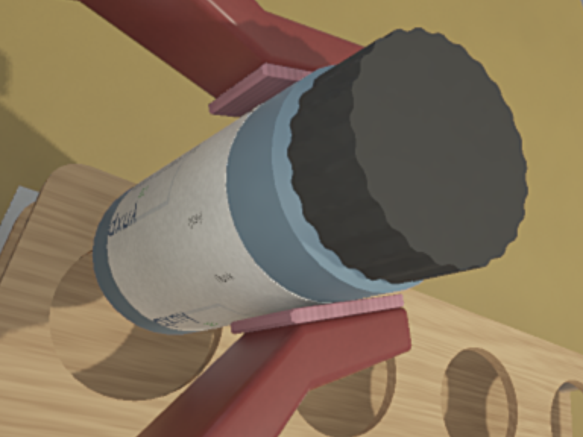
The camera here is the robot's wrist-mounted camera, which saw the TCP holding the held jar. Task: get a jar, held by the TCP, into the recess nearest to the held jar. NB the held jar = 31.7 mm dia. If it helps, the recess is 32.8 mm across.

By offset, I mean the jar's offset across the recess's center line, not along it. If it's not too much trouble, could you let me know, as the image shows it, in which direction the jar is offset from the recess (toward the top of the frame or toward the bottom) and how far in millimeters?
Toward the top of the frame, 11.3 mm
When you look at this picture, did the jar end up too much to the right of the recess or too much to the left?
right
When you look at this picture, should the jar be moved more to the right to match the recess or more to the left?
left
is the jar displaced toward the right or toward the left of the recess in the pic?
toward the right
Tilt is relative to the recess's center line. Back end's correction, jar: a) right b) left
b
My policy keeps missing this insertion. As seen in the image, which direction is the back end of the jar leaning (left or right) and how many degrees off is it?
Right, 2 degrees
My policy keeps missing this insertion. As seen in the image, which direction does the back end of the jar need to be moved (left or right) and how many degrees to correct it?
Left, 2 degrees
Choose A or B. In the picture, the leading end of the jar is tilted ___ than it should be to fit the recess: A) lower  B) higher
B
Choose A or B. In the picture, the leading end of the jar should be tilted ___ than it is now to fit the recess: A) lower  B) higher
A
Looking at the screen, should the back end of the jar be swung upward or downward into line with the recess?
upward
